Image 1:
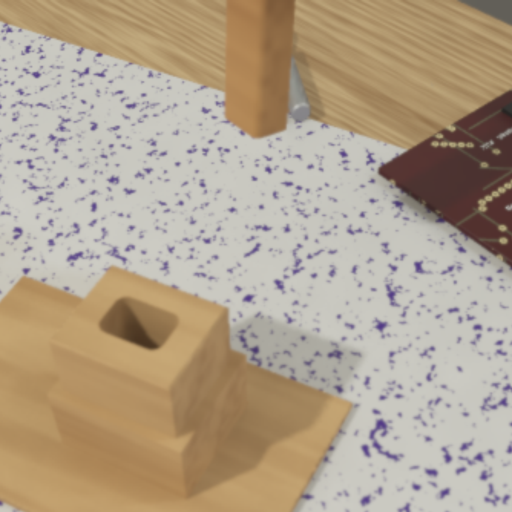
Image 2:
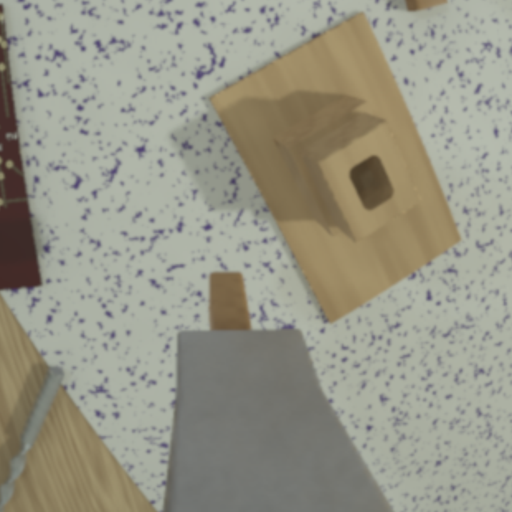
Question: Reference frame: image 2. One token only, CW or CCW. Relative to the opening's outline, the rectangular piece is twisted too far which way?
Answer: CW
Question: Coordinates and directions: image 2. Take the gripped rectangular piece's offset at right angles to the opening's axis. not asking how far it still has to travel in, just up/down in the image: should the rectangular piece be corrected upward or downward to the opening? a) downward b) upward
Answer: b
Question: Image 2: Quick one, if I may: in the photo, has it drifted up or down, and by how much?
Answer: Down, 19.7 mm
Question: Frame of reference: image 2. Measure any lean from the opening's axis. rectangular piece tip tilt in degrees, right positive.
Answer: 7
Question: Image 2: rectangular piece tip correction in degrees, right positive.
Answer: -7
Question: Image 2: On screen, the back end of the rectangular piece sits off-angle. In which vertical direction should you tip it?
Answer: Up
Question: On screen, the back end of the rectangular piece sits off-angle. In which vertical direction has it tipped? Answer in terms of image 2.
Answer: Down
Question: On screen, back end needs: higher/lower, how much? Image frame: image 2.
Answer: Higher, 6°
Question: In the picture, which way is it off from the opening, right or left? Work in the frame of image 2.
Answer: left
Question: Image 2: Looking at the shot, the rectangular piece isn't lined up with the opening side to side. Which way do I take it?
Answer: Right
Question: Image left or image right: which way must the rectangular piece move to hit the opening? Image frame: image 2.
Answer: Image right
